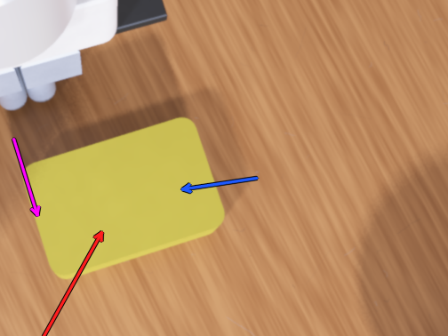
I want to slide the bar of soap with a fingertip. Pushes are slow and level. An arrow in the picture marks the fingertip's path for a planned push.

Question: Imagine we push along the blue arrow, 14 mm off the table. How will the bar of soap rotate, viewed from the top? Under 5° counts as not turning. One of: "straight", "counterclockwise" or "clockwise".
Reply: straight
